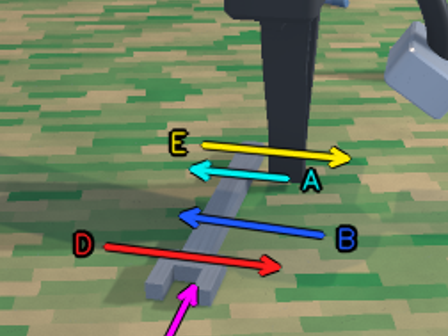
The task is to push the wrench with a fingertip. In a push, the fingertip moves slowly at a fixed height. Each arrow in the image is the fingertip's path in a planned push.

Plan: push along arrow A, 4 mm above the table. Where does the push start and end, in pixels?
From [286, 178] to [193, 169]

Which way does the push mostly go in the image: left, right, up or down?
left

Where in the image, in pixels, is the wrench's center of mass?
[217, 217]

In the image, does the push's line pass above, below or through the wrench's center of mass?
Above it

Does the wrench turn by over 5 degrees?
Yes
